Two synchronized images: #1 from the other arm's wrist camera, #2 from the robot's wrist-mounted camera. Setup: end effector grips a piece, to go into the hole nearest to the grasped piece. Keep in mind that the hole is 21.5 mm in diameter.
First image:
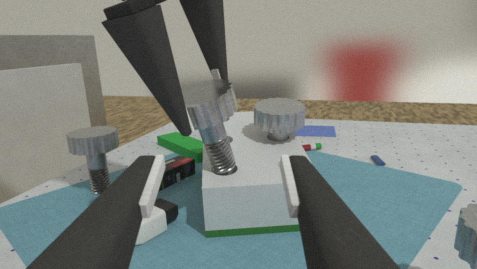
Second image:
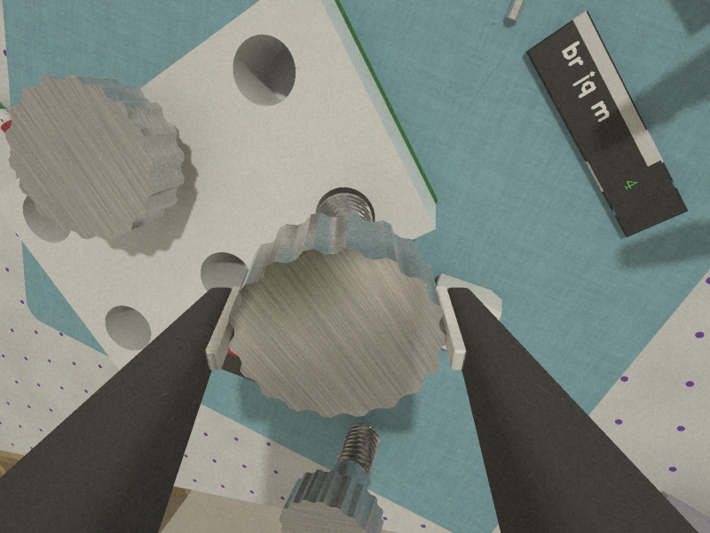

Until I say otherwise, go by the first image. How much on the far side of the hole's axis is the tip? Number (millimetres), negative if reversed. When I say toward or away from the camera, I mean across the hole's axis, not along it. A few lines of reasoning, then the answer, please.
The first image: tip at [224, 166], hole at [224, 168]
The second image: tip at [344, 218], hole at [344, 217]
Let g be the gap along the axis, d the offset away from the first image's camera, and s the offset to the right in the first image
s ≈ 0.0 mm
In the first image it looks 1.8 mm out along the axis: 0.86 g + 0.51 d = 1.8
In the second image it looks 0.3 mm out along the axis: 0.31 g + 0.86 d - 0.4 s = 0.3
Solving: g = 2.4 mm, d = -0.5 mm
Answer: -0.5

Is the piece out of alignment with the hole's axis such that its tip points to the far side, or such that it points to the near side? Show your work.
Tip at [224, 166]
50 mm back along its center line: [205, 111]
If it were straight, that would be at [221, 107]
The difference has a component of 1.4 px to the near side
At about 0.47 px/mm, that's 1.4 / 0.47 = 3.0 mm
Its tail end leans asin(3.0 / 50) = 3° that way, so its tip points to the far side
Answer: far side

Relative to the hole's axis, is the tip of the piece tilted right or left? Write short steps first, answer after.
Tip at [224, 166]
50 mm back along its center line: [205, 111]
If it were straight, that would be at [221, 107]
The difference has a component of 16.1 px left
At about 1.36 px/mm, that's 16.1 / 1.36 = 11.8 mm
Its tail end leans asin(11.8 / 50) = 14° that way, so its tip points right
Answer: right

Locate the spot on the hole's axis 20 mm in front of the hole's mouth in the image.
[223, 146]

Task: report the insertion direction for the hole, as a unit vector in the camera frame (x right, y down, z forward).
[0.02, 0.91, 0.42]

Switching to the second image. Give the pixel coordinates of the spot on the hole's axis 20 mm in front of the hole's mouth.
[332, 233]

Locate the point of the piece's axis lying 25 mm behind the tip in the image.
[342, 253]

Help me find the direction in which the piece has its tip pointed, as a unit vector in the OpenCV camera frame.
[0.00, -0.51, 0.86]

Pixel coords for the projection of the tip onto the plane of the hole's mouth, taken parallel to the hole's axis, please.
[346, 216]

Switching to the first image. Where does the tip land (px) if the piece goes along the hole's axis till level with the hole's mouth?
[224, 169]
